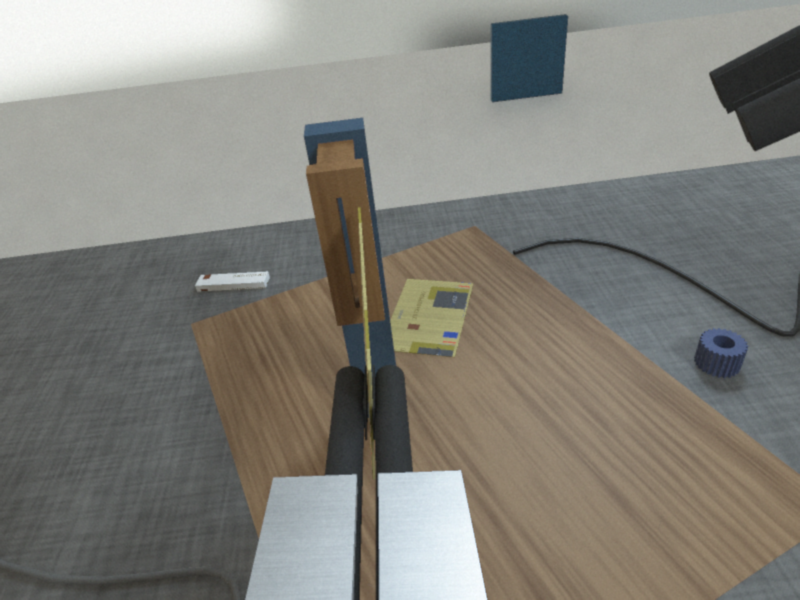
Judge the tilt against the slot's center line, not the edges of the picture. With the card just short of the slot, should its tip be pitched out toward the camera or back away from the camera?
Back away from the camera
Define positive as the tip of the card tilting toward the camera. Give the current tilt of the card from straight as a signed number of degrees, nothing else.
3.6
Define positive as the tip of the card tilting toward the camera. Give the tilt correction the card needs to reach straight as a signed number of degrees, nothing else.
-3.6
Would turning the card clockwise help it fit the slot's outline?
No.
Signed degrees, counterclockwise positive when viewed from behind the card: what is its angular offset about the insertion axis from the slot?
-5.5
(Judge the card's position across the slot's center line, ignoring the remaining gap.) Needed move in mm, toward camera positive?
0.9 mm
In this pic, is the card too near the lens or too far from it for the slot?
Too far
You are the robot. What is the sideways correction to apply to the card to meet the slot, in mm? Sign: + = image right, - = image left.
-5.2 mm
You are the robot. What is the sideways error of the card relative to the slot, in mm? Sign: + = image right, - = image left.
+5.2 mm
